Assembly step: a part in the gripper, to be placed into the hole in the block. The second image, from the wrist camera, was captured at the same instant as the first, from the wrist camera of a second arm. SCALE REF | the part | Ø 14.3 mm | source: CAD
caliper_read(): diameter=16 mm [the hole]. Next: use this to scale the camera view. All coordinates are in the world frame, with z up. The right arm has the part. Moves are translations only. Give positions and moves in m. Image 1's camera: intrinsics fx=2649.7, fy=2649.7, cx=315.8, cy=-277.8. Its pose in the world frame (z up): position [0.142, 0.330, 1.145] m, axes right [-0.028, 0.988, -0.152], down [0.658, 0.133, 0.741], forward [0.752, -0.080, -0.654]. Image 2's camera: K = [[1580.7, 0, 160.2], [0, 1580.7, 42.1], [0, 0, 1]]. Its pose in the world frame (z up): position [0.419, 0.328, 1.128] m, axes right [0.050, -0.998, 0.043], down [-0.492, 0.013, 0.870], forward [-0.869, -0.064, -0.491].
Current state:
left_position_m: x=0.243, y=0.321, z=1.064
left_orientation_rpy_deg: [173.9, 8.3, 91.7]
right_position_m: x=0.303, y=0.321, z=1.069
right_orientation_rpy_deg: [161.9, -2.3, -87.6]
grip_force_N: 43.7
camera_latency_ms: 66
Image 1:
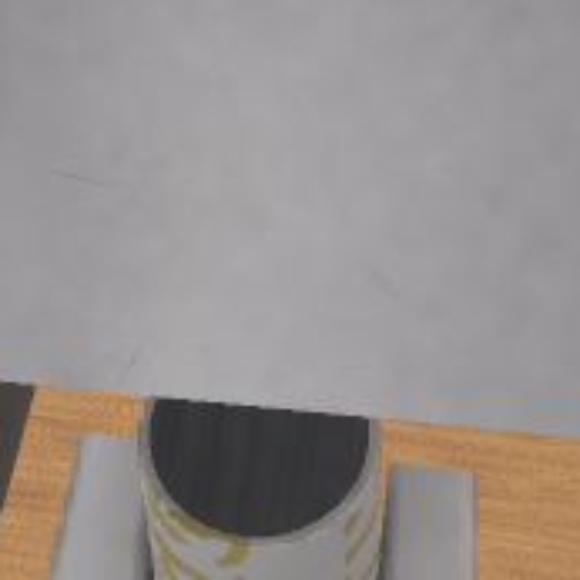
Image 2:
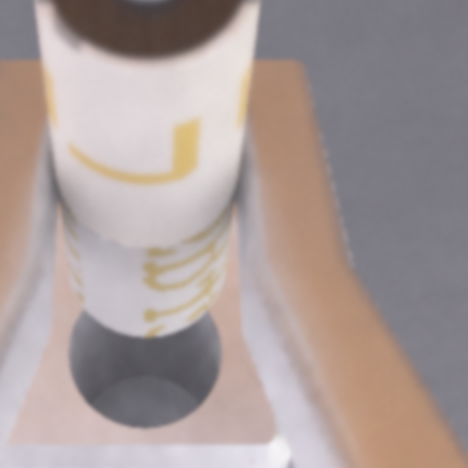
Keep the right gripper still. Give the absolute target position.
x=0.303, y=0.321, z=1.069
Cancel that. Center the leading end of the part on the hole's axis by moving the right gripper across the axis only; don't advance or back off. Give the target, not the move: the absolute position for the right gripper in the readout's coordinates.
x=0.303, y=0.321, z=1.069
